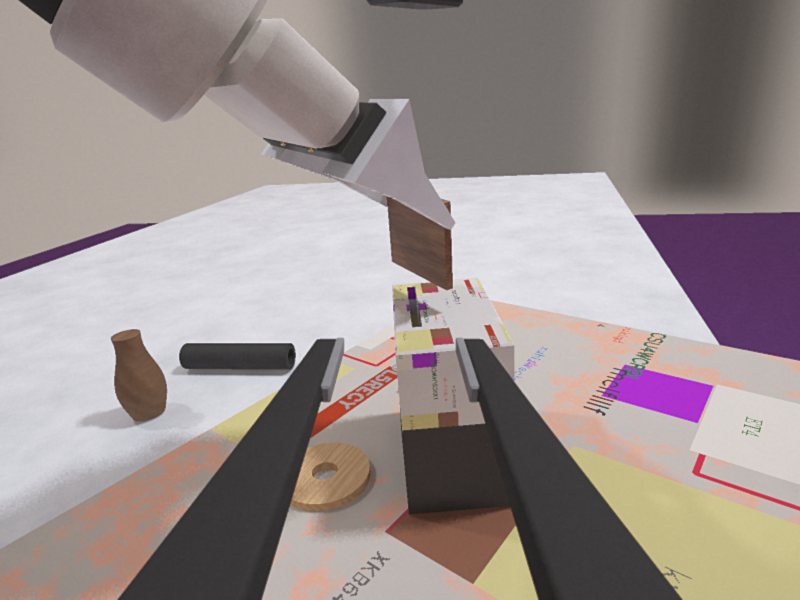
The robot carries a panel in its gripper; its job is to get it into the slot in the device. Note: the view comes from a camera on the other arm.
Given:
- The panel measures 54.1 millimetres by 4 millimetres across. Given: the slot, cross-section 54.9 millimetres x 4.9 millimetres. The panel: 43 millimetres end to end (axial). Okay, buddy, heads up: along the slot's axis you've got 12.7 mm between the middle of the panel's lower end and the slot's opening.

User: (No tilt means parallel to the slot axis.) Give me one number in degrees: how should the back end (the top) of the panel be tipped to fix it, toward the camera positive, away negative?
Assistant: -2°
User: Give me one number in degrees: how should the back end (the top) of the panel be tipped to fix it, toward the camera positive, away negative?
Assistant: -2°
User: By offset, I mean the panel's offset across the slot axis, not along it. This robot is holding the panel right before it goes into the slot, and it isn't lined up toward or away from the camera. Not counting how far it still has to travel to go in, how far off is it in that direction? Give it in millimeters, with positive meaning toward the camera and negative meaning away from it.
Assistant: -11 mm
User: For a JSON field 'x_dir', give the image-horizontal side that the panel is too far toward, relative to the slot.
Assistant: right
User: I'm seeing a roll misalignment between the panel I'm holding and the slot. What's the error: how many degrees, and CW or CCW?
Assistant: 28° CCW
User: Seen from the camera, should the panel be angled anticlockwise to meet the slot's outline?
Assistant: No
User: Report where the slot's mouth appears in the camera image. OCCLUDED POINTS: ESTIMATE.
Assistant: (413, 305)
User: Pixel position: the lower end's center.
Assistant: (420, 274)
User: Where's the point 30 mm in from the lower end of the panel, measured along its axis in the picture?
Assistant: (416, 218)
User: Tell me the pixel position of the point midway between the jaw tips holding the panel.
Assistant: (418, 215)
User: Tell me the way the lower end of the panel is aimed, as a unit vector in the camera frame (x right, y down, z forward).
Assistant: [0.07, 0.91, 0.40]
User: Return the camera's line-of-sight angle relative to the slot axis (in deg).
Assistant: 68 degrees
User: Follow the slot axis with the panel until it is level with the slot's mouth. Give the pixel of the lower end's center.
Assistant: (421, 297)
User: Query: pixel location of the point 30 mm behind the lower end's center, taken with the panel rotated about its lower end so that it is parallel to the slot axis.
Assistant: (416, 218)
